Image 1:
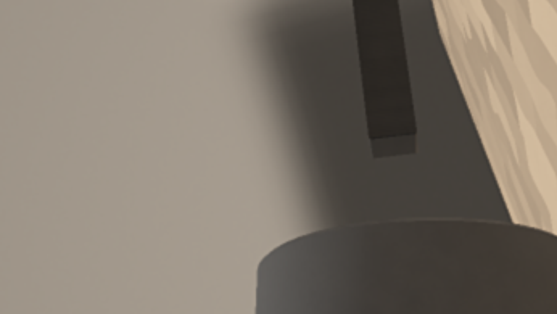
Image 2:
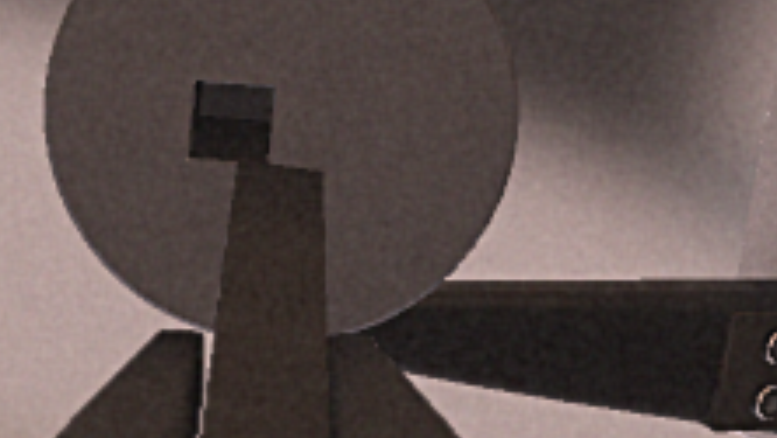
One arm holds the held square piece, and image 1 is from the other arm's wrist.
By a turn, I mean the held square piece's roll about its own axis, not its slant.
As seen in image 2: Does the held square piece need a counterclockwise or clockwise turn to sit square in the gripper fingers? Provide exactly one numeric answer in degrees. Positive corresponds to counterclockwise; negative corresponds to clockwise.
+7

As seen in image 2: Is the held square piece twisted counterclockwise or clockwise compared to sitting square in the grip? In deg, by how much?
Clockwise, 7 degrees

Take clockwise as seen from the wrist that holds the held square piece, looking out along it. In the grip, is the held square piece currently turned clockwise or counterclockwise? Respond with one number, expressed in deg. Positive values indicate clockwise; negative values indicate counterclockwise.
+7

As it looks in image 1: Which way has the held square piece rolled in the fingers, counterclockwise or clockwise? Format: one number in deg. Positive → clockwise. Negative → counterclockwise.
-7
